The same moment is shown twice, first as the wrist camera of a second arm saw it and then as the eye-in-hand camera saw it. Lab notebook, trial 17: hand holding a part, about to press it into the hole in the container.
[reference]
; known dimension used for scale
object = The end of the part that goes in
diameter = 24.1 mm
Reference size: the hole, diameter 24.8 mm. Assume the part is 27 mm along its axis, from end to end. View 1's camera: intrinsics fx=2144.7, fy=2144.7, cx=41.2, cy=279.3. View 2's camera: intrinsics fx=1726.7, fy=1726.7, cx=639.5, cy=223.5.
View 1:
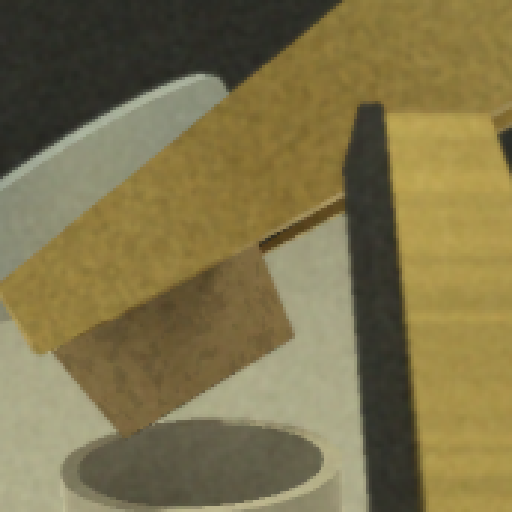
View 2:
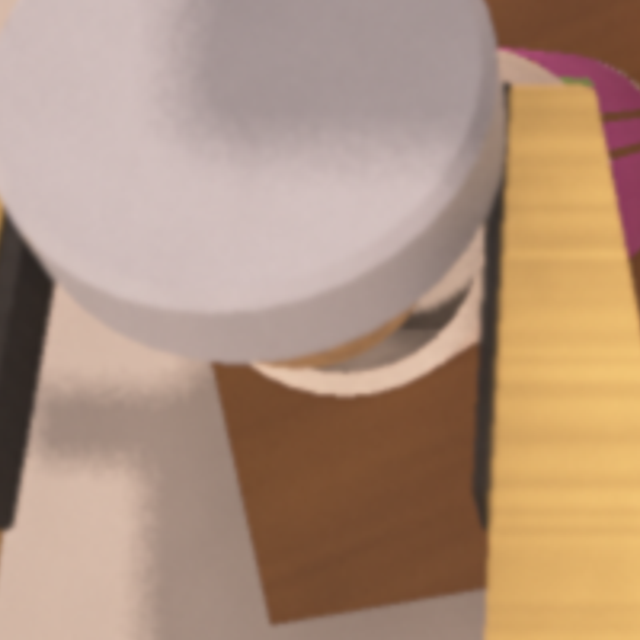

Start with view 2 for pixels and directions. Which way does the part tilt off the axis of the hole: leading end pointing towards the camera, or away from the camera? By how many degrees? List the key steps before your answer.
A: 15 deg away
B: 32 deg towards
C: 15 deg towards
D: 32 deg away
Leading end at (308, 252)
20 mm back along its center line: (258, 123)
If it were straight, that would be at (210, 281)
The difference has a component of 72.1 px towards the camera
At about 14.03 px/mm, that's 72.1 / 14.03 = 5.1 mm
Its back end leans asin(5.1 / 20) = 15° that way, so its leading end points away from the camera
Final answer: A
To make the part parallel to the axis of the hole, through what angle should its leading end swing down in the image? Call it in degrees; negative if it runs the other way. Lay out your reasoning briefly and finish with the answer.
Leading end at (308, 252)
20 mm back along its center line: (258, 123)
If it were straight, that would be at (210, 281)
The difference has a component of 141.0 px up in the image
At about 14.75 px/mm, that's 141.0 / 14.75 = 9.6 mm
Its back end leans asin(9.6 / 20) = 29° that way, so its leading end points down in the image
Final answer: -29
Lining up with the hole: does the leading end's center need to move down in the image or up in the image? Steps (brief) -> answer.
Leading end at (308, 252), hole at (338, 226)
Gap along the axis ≈ 8.0 mm
Pushed straight in, it lands at (339, 243)
Its miss has a component of 16.6 px down in the image
Scale that way ≈ 12.01 px/mm
Offset = 16.6 / 12.01 = 1.4 mm
Final answer: up
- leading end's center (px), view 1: (209, 388)
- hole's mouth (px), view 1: (200, 463)
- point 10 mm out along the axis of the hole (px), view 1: (194, 368)
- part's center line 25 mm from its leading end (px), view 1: (81, 174)
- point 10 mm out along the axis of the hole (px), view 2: (298, 237)
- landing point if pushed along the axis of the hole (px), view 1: (214, 463)
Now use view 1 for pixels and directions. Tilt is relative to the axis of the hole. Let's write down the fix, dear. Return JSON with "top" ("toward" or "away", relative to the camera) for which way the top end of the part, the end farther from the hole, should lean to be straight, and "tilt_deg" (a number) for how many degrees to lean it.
{"top": "toward", "tilt_deg": 18}
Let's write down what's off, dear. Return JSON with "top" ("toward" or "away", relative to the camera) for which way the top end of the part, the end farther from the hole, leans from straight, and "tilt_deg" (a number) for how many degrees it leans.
{"top": "away", "tilt_deg": 18}
